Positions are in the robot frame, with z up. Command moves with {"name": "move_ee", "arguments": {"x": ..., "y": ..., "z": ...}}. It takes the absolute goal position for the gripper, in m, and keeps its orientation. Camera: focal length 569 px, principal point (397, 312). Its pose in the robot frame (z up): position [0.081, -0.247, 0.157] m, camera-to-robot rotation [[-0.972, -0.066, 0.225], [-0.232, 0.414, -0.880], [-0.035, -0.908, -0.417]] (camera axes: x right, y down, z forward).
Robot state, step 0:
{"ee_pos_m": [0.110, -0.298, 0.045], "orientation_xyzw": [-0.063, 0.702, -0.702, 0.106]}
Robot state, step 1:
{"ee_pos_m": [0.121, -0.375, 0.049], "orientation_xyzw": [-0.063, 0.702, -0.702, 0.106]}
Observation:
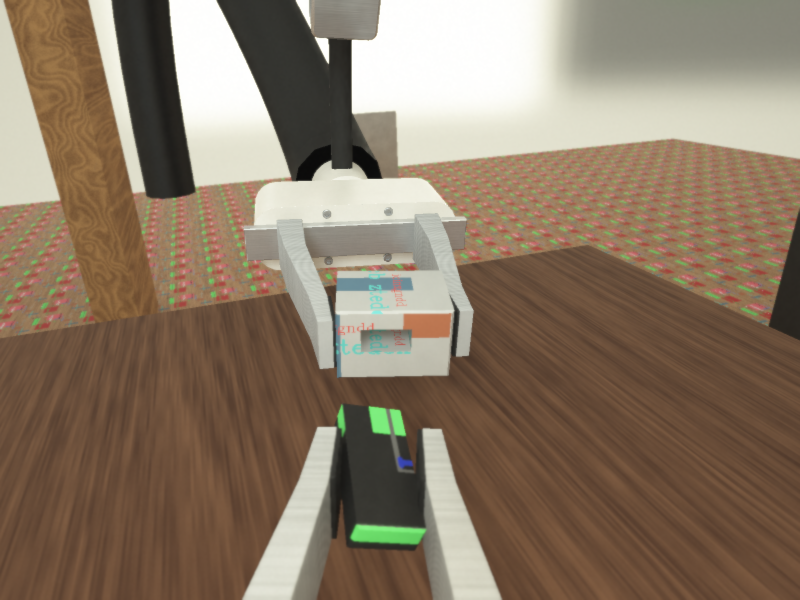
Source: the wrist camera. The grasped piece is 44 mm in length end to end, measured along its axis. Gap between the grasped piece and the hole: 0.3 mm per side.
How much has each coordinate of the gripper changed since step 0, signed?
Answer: [0.011, -0.077, 0.004]
